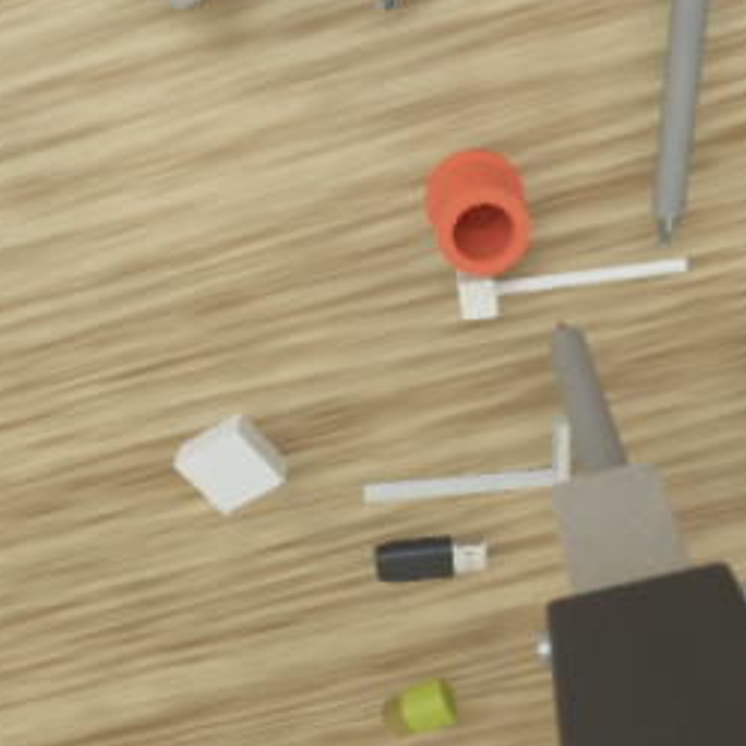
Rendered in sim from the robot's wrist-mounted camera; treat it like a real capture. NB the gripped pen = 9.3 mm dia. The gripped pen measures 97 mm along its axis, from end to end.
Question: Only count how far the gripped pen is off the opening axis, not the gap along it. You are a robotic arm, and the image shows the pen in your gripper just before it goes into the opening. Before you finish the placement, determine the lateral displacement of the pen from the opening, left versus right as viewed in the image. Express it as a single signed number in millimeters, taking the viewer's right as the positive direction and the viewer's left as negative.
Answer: +11.6 mm
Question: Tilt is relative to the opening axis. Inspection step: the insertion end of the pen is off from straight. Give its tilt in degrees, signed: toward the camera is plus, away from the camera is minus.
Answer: -5°
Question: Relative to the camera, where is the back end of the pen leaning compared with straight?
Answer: Toward the camera
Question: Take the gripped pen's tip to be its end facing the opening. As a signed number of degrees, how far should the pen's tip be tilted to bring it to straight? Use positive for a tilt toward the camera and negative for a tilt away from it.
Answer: +5°
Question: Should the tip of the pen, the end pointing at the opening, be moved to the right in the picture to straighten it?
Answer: No
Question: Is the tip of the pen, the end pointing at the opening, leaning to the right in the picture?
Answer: Yes
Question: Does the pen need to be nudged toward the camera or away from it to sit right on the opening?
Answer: Toward it
